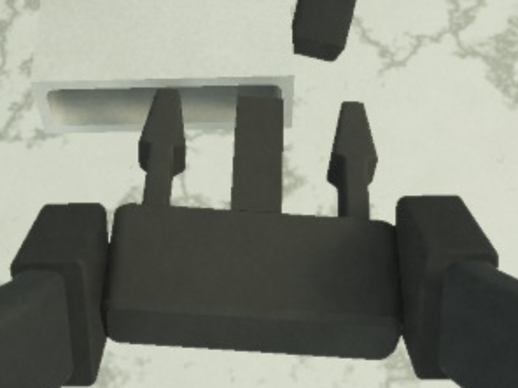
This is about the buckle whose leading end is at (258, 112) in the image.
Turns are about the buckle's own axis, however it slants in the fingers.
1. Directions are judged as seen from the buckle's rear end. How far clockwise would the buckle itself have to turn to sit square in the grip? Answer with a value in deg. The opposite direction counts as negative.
-4
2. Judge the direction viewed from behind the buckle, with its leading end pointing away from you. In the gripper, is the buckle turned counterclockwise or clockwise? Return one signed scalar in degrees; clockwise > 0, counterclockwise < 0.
4
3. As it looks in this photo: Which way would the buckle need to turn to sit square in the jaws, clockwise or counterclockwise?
counterclockwise
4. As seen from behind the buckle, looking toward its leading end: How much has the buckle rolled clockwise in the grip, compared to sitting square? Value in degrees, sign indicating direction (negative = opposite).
4
